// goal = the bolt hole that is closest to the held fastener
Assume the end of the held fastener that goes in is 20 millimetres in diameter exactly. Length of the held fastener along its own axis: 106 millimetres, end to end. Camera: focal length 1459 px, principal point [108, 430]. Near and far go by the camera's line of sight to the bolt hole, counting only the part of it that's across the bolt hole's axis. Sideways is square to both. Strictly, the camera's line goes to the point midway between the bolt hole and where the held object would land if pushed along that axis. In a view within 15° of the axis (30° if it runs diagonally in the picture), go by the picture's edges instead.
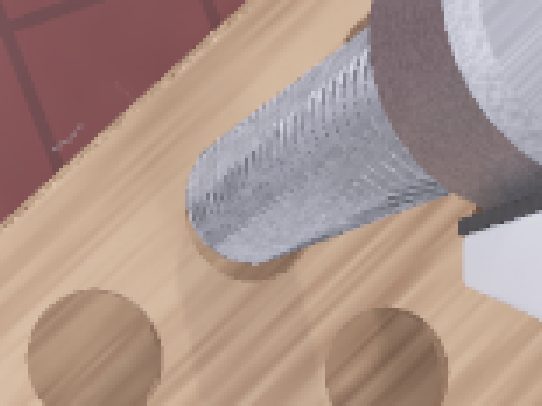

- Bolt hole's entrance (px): [251, 213]
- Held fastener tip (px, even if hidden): [247, 199]
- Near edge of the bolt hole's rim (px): [190, 237]
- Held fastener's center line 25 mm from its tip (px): [301, 170]
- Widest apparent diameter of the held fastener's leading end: 122 px
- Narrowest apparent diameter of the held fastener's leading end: 116 px
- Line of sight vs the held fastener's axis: 19°
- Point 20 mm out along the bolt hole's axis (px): [294, 196]
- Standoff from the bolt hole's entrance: 13.0 mm
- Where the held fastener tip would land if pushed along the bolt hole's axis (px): [221, 210]
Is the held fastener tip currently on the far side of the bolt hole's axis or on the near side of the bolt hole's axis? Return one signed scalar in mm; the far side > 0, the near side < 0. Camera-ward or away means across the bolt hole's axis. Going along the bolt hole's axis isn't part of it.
-4.4
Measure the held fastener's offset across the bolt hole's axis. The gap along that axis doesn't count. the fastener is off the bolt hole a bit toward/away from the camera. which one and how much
toward, 4.4 mm
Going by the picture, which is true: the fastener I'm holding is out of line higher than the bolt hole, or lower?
higher
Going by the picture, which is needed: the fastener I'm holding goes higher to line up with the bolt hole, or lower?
lower
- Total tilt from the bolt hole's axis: 2°
